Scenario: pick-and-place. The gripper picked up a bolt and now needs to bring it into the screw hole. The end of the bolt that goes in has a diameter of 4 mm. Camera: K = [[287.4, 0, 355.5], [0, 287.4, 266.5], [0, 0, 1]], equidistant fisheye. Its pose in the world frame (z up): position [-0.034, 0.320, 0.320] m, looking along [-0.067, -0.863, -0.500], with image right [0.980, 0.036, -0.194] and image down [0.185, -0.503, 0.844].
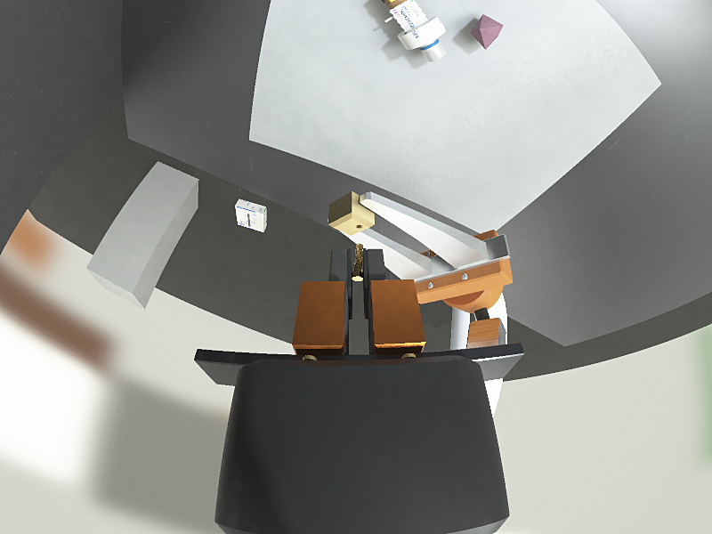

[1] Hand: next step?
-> Tilt the bolt's rear end 3.6° right and 7.6° away from the camera, pivoting on its tip. Move the bolt 1 mm away from the camera. Then slide it straight in.

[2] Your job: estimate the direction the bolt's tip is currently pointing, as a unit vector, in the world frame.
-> [-0.14, 0.04, -0.99]

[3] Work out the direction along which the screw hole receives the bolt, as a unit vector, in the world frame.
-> [-0.20, 0.17, -0.97]
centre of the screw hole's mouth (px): (359, 226)
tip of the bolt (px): (359, 245)
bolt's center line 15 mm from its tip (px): (358, 269)
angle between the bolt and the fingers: 18.5°
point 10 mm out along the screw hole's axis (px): (359, 242)
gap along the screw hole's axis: 12 mm
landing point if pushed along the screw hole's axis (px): (359, 225)
